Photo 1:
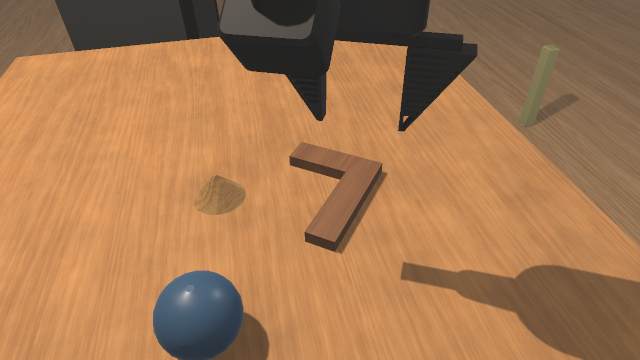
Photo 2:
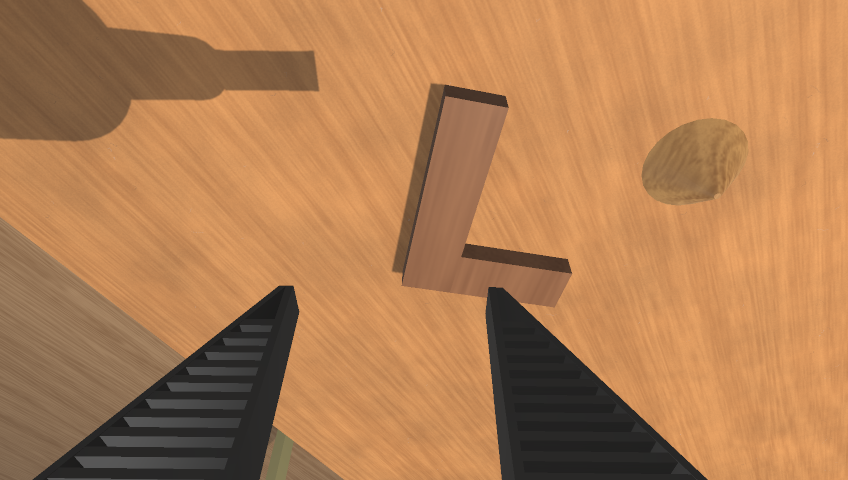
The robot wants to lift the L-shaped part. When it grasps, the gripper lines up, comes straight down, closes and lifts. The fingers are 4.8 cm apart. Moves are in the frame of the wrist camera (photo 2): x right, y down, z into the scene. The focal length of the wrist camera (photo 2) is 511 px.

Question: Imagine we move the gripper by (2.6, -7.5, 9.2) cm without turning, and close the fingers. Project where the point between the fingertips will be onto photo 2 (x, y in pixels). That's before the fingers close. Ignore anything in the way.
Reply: (466, 102)

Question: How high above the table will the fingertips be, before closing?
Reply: 0.7 cm

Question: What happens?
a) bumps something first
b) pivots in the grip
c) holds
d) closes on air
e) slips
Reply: c

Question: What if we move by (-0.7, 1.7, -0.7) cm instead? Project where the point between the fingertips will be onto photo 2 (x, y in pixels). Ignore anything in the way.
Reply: (358, 376)

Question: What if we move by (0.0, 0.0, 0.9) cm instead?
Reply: (393, 295)
